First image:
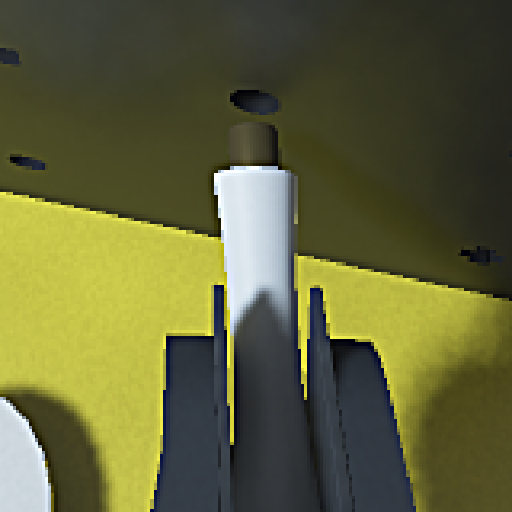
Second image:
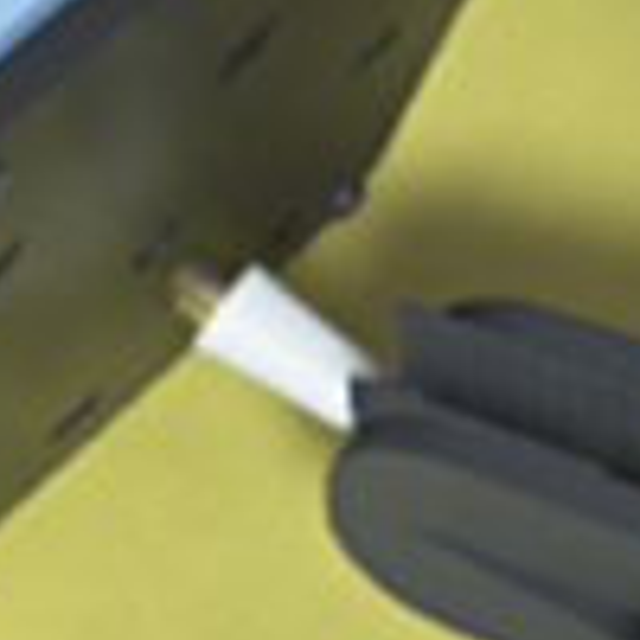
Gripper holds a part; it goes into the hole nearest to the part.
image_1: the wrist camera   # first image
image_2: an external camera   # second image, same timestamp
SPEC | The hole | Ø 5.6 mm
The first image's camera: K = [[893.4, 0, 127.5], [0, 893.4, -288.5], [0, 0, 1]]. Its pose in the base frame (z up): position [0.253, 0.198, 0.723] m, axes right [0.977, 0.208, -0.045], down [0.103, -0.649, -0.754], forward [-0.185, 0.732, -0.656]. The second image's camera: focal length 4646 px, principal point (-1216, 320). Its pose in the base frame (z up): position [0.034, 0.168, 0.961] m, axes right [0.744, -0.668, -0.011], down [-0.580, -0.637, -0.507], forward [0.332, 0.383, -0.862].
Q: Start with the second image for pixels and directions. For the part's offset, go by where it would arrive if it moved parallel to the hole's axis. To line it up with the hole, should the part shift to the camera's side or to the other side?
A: the camera's side
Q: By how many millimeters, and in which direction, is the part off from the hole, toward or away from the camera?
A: 1.1 mm away from the camera
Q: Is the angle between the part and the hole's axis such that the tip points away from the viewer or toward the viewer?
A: toward
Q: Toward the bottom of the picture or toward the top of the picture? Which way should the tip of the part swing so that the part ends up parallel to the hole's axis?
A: up
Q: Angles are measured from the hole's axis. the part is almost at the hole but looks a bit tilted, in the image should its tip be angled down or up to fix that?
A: its tip should be angled up.
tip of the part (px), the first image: (253, 129)
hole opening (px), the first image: (255, 102)
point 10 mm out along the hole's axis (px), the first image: (244, 197)
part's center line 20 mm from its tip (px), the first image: (266, 353)
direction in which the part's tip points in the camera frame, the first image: [0.04, -0.73, 0.69]
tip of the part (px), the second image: (175, 271)
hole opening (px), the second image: (155, 246)
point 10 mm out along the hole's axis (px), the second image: (249, 322)
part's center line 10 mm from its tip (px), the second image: (277, 340)
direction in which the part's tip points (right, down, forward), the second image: [-0.78, -0.58, 0.24]
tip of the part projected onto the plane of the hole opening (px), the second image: (152, 253)
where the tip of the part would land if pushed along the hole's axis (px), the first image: (255, 107)
